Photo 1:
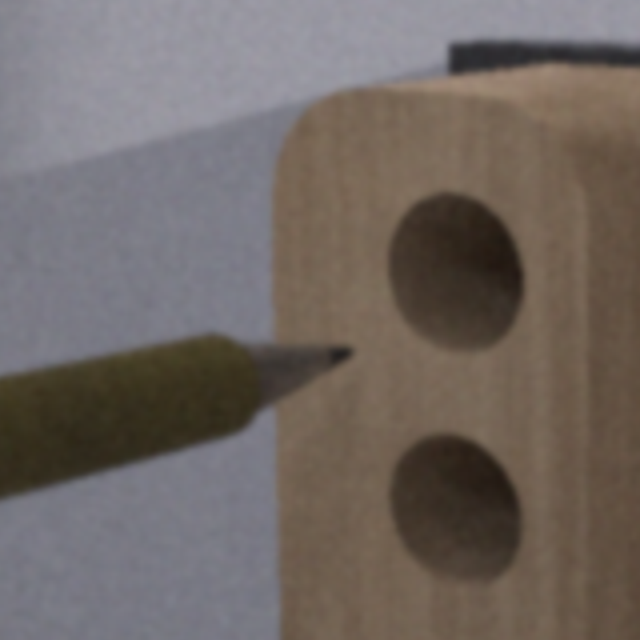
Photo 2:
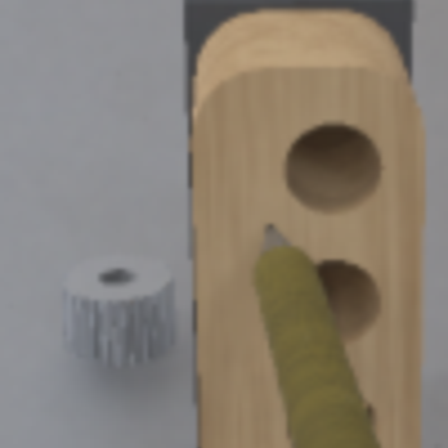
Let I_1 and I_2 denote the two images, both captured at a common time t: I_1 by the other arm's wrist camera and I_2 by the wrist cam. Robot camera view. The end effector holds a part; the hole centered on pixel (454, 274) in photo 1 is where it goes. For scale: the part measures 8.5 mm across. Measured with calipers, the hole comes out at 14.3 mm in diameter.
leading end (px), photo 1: (350, 351)
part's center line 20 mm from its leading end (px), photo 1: (213, 386)
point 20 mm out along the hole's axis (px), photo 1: (306, 314)
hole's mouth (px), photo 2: (333, 169)
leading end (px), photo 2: (269, 226)
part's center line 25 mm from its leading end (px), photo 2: (289, 291)
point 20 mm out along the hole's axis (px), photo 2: (342, 223)
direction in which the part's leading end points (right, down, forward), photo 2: [-0.07, -0.22, 0.97]
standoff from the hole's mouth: 2.5 mm
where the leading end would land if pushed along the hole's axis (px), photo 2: (268, 219)
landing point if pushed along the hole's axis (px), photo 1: (367, 346)
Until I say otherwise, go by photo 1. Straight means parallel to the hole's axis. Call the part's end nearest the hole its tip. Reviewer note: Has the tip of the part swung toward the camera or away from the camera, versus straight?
The tip has swung 5° away from the camera.
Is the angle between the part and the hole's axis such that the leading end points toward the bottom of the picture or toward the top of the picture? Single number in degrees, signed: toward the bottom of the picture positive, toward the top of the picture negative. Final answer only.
1
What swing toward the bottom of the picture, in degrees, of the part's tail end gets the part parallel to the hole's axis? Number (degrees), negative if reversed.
1
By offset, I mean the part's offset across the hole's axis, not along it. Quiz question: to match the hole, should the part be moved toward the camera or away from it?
Toward it
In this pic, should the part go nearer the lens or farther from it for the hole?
Nearer
